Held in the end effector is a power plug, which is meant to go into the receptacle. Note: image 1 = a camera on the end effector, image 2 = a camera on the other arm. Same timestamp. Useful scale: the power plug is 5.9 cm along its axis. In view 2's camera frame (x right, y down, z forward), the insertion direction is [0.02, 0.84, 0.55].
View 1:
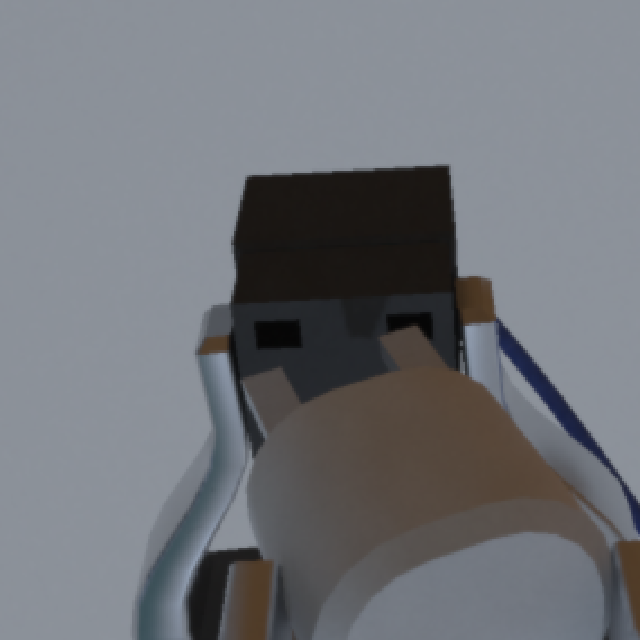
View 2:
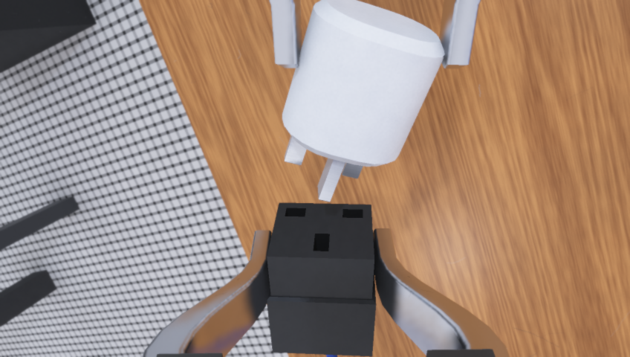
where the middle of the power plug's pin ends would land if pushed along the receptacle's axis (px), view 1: (345, 356)
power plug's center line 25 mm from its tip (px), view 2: (345, 121)
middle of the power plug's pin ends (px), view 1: (342, 412)
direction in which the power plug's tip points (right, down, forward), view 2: [-0.30, 0.80, 0.51]
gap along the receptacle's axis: 17.3 mm
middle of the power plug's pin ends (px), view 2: (322, 182)
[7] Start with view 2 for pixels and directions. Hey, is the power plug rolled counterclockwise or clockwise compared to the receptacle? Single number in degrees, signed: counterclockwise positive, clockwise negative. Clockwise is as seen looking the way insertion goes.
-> 6
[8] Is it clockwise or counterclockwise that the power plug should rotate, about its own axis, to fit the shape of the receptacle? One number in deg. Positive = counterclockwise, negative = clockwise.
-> -6
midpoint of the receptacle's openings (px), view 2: (322, 228)
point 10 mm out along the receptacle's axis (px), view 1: (347, 411)
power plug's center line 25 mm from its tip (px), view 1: (391, 495)
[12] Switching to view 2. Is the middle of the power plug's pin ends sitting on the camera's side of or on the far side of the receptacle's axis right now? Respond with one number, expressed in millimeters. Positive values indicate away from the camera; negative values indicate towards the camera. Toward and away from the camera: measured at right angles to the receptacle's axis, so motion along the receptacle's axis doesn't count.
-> 4.5
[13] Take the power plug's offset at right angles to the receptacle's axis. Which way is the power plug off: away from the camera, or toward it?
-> away
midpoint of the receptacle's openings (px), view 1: (348, 379)
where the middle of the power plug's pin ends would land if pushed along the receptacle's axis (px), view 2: (322, 220)
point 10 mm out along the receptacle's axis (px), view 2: (322, 206)
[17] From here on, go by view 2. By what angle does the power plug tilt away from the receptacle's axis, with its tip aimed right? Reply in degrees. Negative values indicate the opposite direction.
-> -18
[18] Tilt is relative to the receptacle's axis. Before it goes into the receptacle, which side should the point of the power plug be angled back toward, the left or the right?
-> It should be angled back toward the right.
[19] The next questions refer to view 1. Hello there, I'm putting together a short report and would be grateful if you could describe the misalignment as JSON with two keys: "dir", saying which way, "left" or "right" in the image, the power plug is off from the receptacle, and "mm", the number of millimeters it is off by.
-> {"dir": "left", "mm": 0.7}
